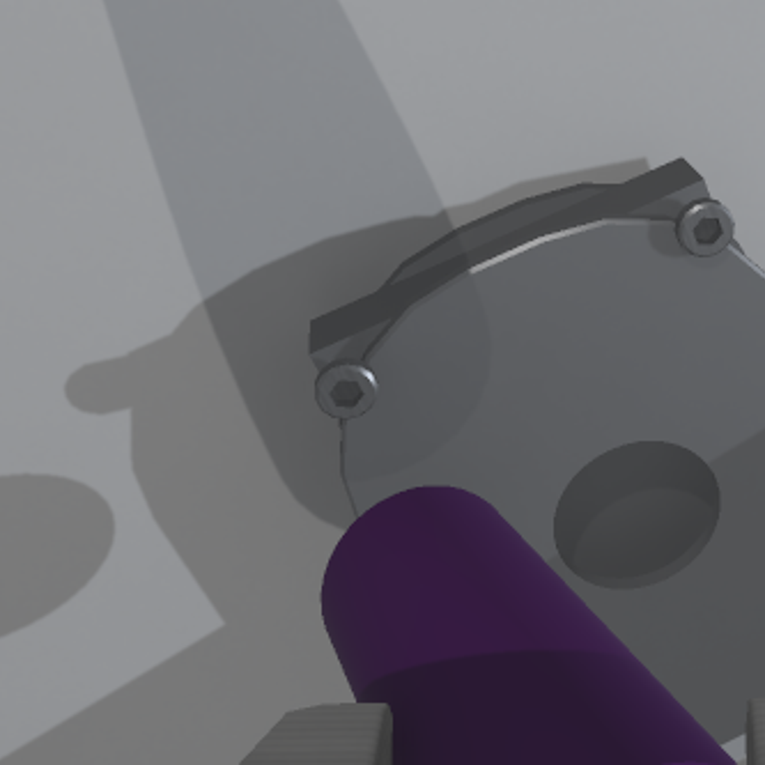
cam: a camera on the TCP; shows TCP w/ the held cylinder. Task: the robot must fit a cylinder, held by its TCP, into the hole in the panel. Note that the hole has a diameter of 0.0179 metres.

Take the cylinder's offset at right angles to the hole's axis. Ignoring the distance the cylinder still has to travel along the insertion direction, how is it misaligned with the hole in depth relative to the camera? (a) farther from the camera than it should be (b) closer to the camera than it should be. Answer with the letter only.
b
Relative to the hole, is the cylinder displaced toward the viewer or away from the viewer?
Toward the viewer
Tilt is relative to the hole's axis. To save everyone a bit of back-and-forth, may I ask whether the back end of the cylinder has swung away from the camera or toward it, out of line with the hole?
Toward
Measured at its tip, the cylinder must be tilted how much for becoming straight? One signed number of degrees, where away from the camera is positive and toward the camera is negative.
-11°
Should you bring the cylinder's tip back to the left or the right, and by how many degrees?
The right, 13°
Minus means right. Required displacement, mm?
-21.1 mm
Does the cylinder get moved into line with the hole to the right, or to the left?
right
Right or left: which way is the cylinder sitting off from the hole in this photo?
left
